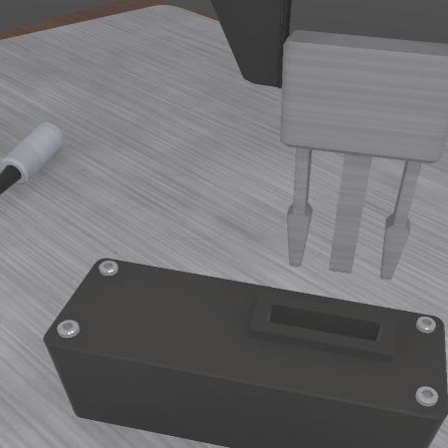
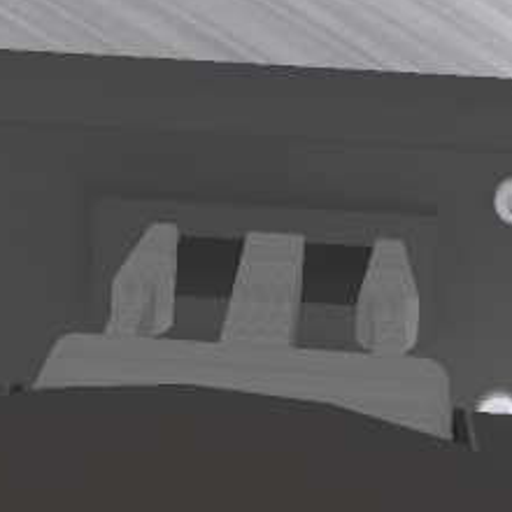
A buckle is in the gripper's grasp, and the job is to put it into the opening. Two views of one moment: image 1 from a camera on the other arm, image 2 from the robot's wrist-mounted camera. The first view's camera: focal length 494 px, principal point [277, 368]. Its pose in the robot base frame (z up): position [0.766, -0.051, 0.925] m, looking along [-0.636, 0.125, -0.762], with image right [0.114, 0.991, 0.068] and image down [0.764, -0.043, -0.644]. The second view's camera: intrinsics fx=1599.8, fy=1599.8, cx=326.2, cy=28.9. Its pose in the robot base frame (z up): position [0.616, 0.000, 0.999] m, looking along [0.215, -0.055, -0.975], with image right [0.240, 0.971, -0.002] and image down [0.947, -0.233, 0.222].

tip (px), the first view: [341, 266]
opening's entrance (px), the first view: [324, 322]
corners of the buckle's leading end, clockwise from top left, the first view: [292, 252], [392, 266], [391, 280], [289, 265]
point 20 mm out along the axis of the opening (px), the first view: [336, 260]
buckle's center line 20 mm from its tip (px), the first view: [352, 191]
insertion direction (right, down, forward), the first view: [-0.07, 0.64, 0.76]
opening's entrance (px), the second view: [263, 270]
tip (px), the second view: [275, 258]
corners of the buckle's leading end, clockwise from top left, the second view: [150, 222], [404, 240], [400, 293], [148, 276]
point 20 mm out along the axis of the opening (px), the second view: [254, 347]
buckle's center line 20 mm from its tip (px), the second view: [258, 340]
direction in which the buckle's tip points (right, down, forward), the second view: [0.04, -0.22, 0.97]
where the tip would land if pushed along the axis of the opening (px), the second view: [279, 212]
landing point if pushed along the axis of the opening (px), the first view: [332, 306]
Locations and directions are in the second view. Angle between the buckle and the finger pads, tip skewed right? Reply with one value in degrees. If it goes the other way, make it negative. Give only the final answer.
+2
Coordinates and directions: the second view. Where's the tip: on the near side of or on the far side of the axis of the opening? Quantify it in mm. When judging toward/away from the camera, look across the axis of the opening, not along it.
near side, 6.7 mm
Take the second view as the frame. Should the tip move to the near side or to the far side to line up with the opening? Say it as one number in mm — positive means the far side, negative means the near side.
+6.7
